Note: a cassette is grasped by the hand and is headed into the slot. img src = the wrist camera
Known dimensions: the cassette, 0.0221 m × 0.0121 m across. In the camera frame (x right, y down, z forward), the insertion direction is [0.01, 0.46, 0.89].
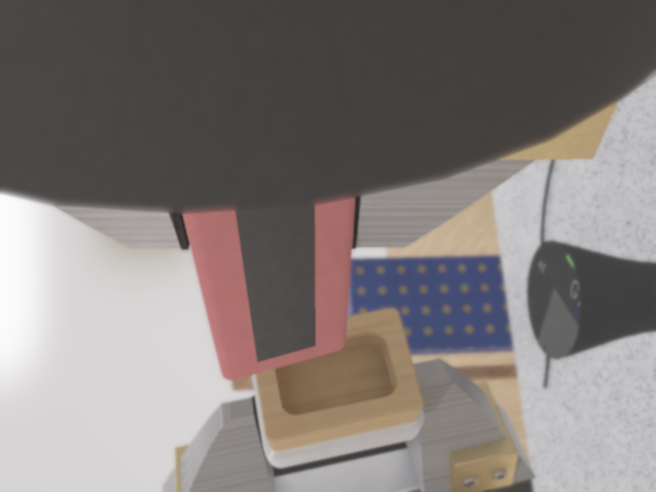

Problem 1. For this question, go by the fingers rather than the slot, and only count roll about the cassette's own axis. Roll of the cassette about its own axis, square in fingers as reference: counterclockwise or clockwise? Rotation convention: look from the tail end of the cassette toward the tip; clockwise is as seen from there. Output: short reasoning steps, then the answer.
Across its tip, its midline runs from (223, 354) to (331, 324)
Square in the fingers, that would run from (222, 339) to (334, 338)
So it's rolled about 17° counterclockwise
Final answer: counterclockwise
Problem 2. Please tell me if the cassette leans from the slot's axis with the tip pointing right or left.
left
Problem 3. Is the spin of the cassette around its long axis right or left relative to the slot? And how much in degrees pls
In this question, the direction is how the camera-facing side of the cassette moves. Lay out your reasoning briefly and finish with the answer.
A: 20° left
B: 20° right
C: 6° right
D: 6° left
Across its tip, its midline runs from (223, 354) to (331, 324)
Matched to the slot, that would run from (222, 349) to (332, 329)
So it's rolled about 6° right
Final answer: C
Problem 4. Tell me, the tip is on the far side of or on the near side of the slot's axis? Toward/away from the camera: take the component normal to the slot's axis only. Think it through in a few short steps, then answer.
Tip at (278, 339), slot at (335, 371)
Gap along the axis ≈ 27.2 mm
Pushed straight in, it lands at (287, 382)
Its miss has a component of 5.6 px to the near side
Scale that way ≈ 4.57 px/mm
Offset = 5.6 / 4.57 = 1.2 mm
Final answer: near side
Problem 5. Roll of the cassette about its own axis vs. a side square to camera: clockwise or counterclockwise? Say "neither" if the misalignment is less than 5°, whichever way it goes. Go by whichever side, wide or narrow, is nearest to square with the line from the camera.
counterclockwise
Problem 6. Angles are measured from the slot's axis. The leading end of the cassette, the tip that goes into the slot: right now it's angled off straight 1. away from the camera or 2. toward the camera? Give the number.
2
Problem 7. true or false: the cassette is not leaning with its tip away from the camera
true
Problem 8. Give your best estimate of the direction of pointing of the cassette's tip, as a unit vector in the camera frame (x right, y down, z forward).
[-0.01, 0.62, 0.79]
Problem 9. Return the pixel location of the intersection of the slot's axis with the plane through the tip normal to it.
(335, 326)
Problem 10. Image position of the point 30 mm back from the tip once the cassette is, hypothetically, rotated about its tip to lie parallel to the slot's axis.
(262, 265)
